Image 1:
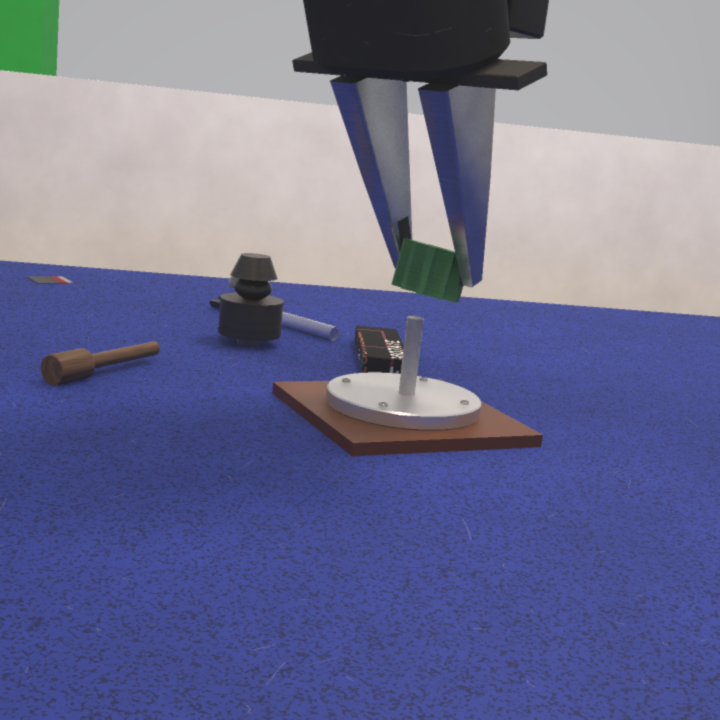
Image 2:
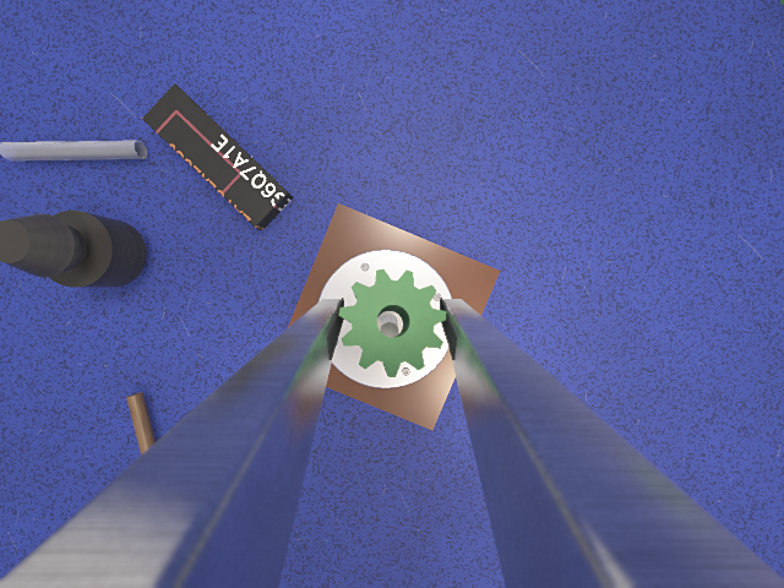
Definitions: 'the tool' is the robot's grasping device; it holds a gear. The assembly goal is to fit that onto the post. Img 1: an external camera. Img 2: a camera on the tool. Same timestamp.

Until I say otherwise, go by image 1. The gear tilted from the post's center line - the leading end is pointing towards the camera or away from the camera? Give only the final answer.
Towards
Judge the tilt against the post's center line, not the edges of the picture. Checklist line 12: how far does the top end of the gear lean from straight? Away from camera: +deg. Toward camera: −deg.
5°
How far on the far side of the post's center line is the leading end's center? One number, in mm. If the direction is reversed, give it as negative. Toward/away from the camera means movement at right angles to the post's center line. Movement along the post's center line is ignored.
3.7
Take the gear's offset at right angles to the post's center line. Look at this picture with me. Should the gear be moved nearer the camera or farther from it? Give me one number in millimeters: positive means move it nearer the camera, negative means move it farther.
+3.7 mm
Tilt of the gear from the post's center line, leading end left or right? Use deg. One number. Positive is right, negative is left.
-9
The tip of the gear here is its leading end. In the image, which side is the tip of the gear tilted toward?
Left
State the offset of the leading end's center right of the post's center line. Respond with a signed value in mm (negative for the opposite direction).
3.0
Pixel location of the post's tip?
(415, 317)
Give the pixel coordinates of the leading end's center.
(424, 293)
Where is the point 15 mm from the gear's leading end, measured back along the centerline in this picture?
(432, 263)
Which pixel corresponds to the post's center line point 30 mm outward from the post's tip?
(422, 257)
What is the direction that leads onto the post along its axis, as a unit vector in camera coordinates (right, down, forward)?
[-0.10, 0.97, 0.23]
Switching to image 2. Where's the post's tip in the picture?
(389, 331)
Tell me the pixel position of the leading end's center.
(389, 324)
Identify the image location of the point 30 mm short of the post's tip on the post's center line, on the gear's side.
(388, 345)
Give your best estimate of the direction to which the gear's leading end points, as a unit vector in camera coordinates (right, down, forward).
[-0.06, 0.14, 0.99]
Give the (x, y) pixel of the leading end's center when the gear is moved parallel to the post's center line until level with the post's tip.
(389, 320)
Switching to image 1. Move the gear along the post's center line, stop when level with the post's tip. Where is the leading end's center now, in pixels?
(421, 317)
